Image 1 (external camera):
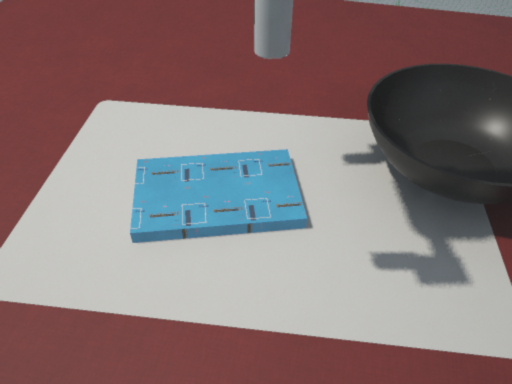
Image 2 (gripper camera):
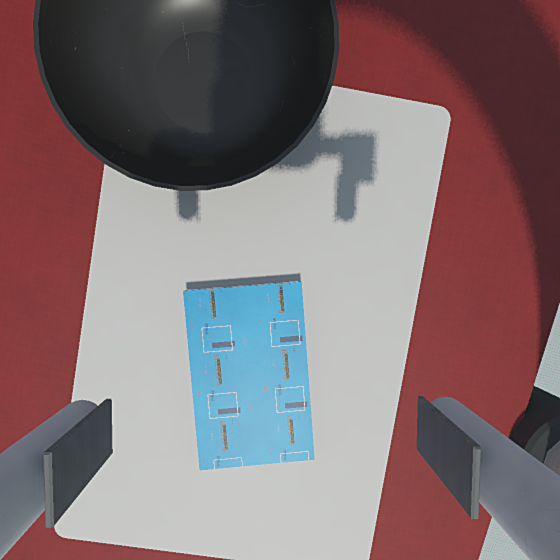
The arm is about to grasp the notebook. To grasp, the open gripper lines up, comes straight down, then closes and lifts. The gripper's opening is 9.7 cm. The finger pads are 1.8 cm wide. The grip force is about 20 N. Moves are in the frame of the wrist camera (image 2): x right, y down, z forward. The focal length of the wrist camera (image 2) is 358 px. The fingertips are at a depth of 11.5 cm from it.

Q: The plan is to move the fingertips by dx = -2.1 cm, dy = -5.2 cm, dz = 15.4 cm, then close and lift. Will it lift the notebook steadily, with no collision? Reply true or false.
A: false

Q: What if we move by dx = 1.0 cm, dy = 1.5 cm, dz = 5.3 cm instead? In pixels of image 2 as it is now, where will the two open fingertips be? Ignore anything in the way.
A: (188, 411) and (394, 410)

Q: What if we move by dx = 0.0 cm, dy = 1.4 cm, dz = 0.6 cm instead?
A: (120, 459) and (410, 455)

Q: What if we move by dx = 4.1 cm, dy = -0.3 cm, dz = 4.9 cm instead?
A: (253, 374) and (464, 373)

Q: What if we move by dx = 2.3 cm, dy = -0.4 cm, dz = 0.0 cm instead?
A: (185, 413) and (487, 411)

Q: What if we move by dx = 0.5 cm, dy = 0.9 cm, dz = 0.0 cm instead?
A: (128, 455) and (431, 451)
